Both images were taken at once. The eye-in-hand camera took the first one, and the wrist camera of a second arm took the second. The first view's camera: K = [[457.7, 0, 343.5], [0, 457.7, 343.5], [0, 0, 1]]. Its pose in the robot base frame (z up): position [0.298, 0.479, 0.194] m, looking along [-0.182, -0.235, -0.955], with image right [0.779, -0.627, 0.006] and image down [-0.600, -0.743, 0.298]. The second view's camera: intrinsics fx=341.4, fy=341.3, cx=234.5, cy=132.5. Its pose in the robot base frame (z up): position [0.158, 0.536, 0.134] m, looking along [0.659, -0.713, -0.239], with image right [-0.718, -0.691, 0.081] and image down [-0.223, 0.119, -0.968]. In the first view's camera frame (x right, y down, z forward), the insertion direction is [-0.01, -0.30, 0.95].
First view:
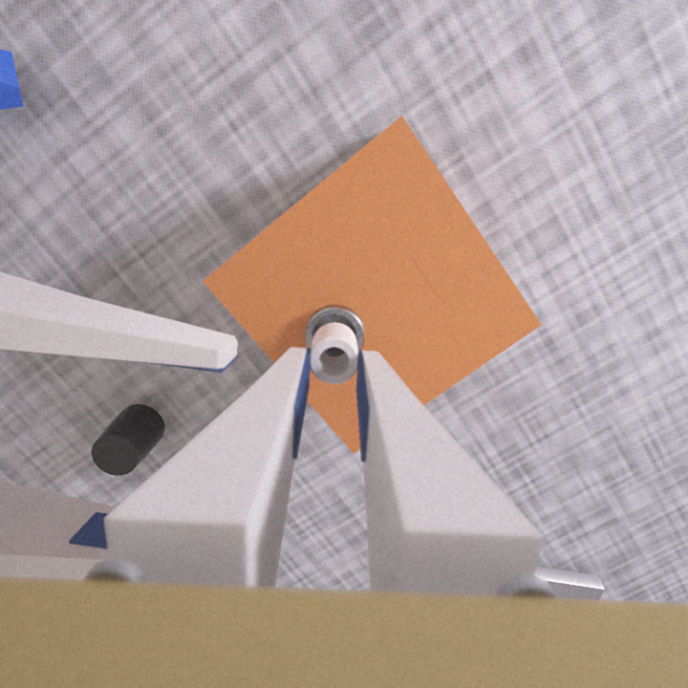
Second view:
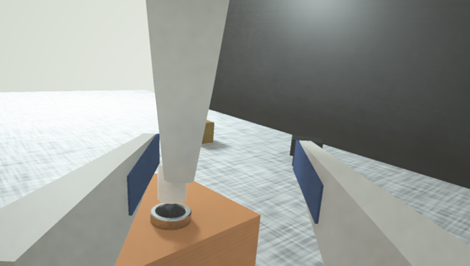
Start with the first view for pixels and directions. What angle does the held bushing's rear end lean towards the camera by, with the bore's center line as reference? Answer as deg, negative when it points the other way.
+1
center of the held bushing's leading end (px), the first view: (334, 343)
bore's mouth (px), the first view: (334, 337)
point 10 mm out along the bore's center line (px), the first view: (334, 347)
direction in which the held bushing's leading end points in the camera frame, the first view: [-0.01, -0.28, 0.96]
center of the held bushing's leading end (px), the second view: (172, 197)
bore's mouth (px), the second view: (171, 210)
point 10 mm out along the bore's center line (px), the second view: (172, 189)
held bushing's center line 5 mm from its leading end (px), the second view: (172, 187)
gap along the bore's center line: 6.3 mm
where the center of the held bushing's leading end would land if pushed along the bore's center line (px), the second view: (171, 210)
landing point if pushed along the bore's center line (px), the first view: (334, 337)
